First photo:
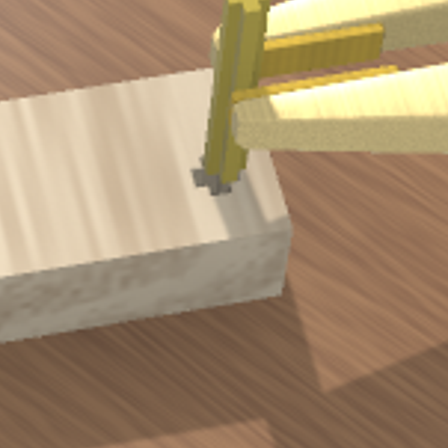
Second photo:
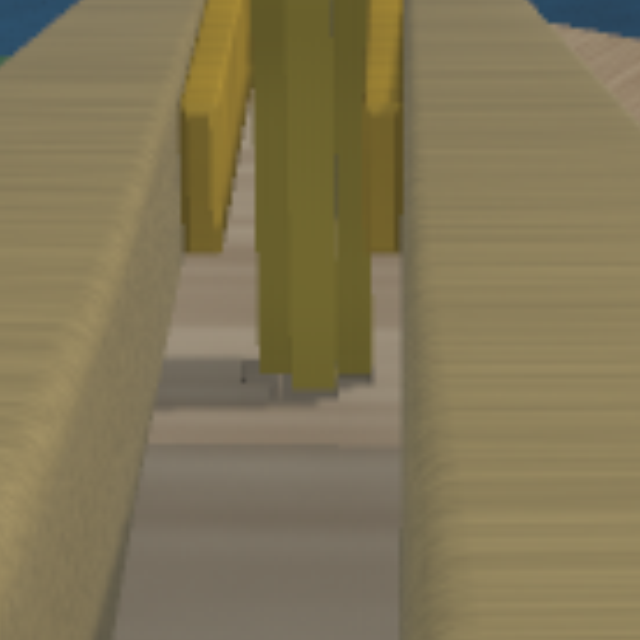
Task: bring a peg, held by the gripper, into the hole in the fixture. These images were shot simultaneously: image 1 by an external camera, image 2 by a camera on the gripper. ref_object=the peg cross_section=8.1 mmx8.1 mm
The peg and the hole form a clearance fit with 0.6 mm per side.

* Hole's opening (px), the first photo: [216, 174]
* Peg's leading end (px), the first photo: [224, 166]
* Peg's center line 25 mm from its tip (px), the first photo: [234, 91]
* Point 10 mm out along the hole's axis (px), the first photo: [220, 145]
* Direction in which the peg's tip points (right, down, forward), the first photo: [-0.04, 0.50, 0.86]
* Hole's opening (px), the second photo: [305, 369]
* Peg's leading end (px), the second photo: [316, 366]
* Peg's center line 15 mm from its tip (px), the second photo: [313, 172]
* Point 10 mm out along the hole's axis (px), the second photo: [303, 243]
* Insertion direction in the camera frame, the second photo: [0.00, 0.97, 0.25]
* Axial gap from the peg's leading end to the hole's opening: 1.1 mm
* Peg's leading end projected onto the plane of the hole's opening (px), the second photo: [316, 379]
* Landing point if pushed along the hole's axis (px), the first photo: [223, 169]

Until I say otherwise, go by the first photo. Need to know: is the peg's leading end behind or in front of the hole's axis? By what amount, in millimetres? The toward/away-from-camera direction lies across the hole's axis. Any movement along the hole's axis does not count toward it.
Behind, 1.4 mm

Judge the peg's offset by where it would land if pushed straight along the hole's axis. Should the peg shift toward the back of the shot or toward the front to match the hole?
Toward the front

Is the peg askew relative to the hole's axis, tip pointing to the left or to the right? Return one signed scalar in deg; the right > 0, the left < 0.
0

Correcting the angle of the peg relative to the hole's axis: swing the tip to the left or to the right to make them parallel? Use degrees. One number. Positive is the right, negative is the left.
0

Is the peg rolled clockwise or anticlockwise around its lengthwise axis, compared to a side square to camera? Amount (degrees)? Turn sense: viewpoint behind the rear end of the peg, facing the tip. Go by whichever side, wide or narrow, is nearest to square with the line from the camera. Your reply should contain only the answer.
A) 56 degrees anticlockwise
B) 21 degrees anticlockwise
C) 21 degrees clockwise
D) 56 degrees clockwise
B

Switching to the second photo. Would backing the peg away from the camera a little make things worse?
No

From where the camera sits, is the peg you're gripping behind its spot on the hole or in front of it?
In front
